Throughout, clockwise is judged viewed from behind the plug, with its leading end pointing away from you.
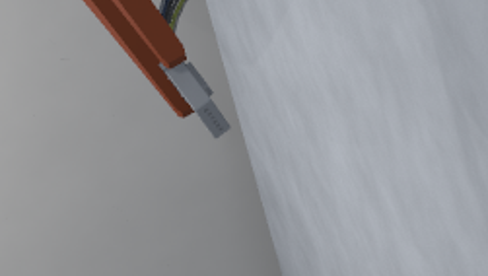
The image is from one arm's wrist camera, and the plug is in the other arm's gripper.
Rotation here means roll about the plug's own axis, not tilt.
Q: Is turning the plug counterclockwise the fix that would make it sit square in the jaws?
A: Yes
